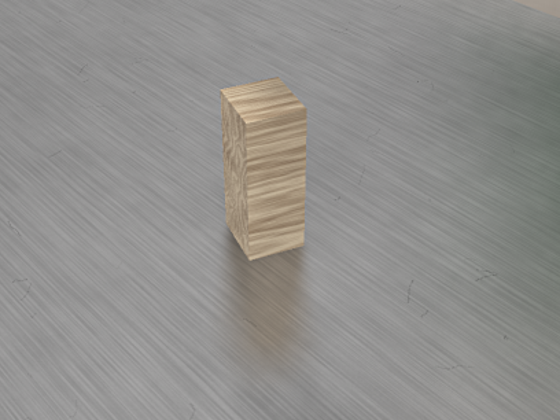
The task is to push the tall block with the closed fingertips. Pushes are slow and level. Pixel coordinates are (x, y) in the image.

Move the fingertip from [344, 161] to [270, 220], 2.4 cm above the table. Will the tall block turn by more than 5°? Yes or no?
Yes
